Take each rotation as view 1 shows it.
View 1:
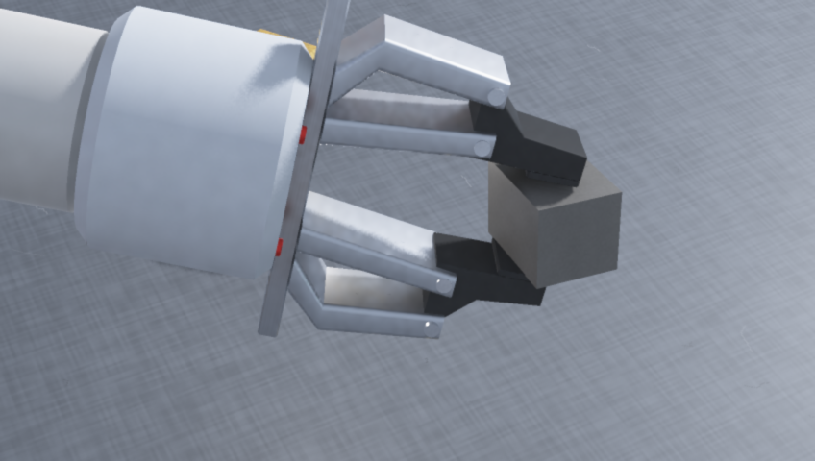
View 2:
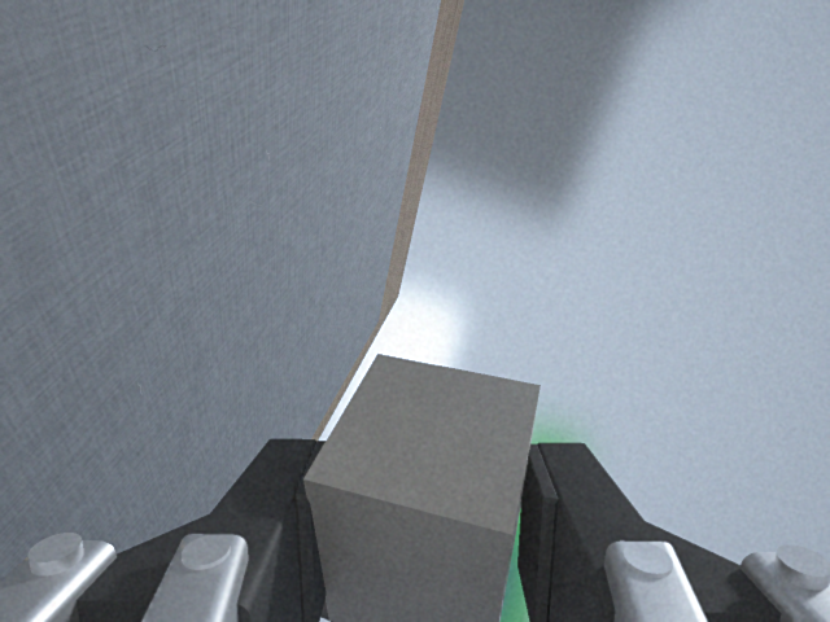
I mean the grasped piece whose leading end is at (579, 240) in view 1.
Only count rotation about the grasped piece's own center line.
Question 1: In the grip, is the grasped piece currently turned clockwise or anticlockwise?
anticlockwise
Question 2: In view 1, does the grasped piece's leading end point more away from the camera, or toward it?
toward
